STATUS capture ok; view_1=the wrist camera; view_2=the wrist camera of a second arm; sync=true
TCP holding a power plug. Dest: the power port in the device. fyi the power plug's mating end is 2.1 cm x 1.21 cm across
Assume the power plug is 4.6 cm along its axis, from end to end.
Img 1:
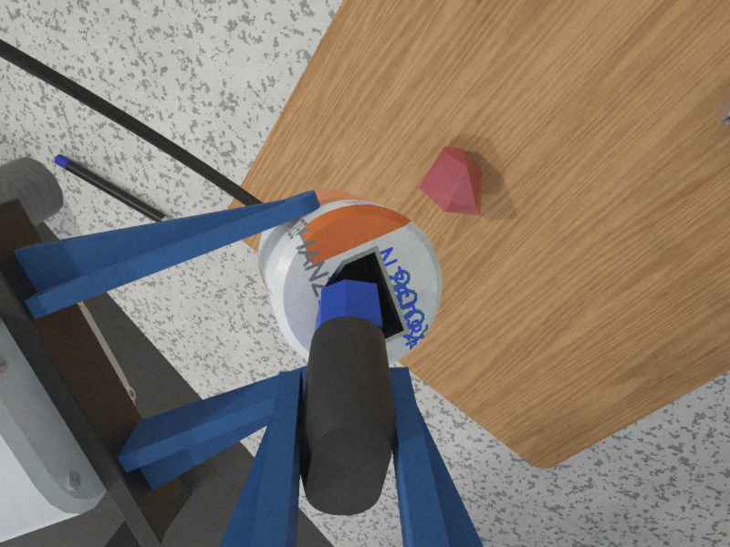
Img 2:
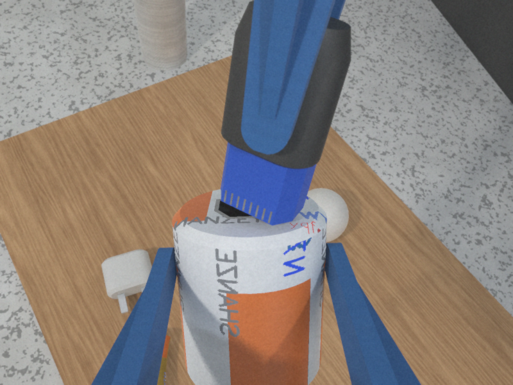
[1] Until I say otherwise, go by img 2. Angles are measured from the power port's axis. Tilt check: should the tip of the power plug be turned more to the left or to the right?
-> right
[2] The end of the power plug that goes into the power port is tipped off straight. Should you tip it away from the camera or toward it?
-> toward
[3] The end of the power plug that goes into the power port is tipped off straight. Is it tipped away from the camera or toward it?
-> away
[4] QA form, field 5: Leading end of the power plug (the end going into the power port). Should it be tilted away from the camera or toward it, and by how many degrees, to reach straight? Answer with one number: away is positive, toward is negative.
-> -16.0°
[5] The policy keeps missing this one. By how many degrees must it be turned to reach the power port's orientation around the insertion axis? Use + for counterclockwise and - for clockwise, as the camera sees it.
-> 28.6°
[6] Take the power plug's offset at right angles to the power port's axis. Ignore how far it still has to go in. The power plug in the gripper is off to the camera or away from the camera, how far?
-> To the camera, 7.0 mm.
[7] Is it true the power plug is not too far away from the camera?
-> Yes
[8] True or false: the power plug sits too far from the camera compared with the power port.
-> False
